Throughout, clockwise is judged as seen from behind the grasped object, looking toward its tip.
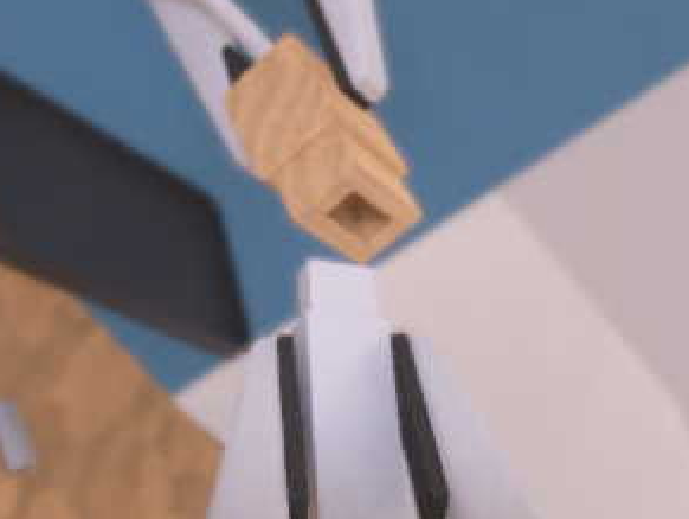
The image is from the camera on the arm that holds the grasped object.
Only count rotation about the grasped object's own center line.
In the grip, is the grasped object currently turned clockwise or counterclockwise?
Clockwise
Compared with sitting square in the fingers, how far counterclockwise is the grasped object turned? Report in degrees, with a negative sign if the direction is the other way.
-18.1
